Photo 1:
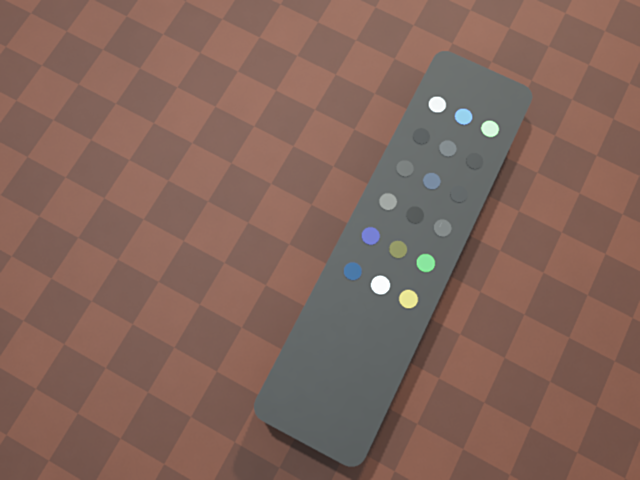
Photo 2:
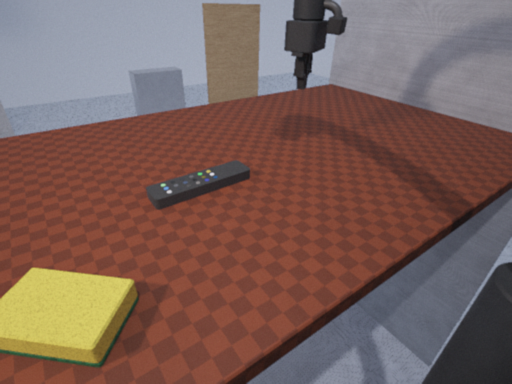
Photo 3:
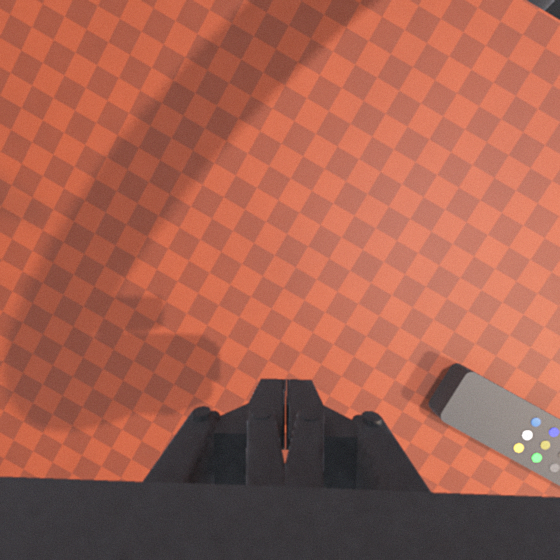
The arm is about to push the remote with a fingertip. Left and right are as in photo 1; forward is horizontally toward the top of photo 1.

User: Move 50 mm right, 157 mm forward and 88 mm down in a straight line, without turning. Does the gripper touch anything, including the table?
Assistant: No.
